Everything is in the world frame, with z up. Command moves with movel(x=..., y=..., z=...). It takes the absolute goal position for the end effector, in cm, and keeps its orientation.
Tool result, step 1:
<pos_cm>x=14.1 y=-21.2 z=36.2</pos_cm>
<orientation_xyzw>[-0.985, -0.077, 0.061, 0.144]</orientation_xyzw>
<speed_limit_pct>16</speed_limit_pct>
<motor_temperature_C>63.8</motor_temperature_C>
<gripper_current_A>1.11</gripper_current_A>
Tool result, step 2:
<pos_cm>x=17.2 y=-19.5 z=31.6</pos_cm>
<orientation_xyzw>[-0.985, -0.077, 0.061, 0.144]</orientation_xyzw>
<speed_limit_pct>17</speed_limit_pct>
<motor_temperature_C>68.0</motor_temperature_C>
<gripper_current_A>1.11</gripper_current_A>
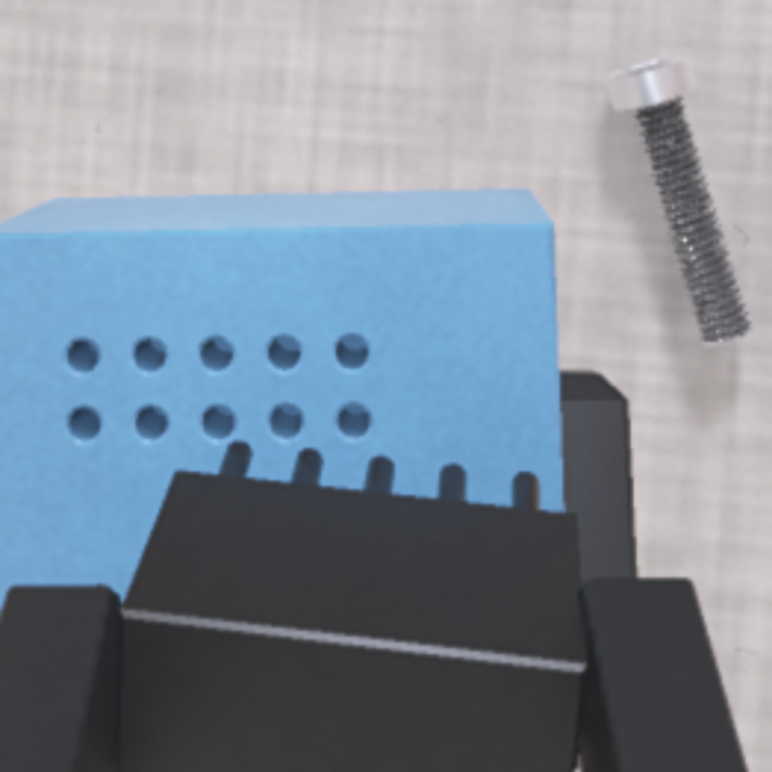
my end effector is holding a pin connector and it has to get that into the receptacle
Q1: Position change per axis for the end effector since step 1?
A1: x=3.1 y=1.7 z=-4.6
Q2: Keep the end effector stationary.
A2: movel(x=17.2, y=-19.5, z=31.6)
